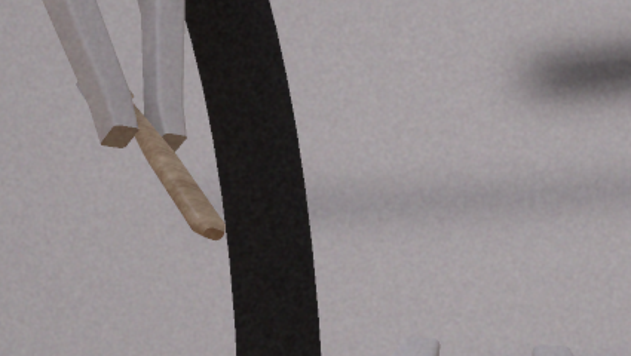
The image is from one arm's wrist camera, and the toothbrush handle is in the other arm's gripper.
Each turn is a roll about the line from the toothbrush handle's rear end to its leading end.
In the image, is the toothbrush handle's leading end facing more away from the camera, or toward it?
toward
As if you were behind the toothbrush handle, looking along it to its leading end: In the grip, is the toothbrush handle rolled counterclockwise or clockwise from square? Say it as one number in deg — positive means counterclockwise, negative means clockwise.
16
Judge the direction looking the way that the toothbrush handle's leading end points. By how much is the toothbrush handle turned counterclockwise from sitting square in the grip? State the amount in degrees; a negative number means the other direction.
16
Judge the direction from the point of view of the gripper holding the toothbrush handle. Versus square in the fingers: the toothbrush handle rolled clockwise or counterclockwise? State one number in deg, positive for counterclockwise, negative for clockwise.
16
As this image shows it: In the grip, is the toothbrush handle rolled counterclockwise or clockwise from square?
clockwise
